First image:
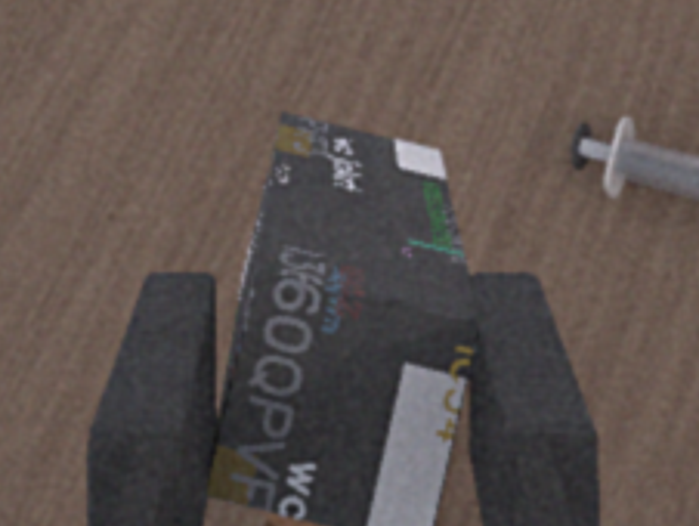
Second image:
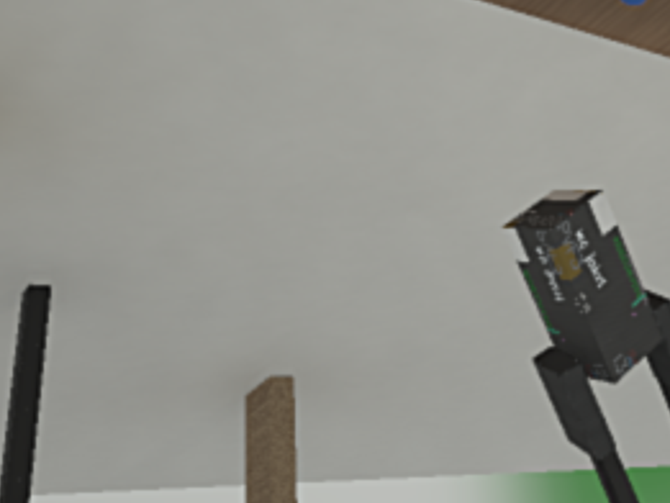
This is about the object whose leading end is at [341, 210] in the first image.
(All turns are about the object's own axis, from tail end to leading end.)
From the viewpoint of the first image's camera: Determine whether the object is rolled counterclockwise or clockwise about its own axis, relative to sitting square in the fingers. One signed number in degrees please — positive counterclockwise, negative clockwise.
-14
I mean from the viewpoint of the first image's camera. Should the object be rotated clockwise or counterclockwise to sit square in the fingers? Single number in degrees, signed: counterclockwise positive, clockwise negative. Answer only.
14
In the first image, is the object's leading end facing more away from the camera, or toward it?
Away
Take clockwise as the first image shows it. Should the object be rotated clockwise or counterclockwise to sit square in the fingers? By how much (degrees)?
14° counterclockwise
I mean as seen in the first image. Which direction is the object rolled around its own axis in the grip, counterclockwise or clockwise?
Clockwise
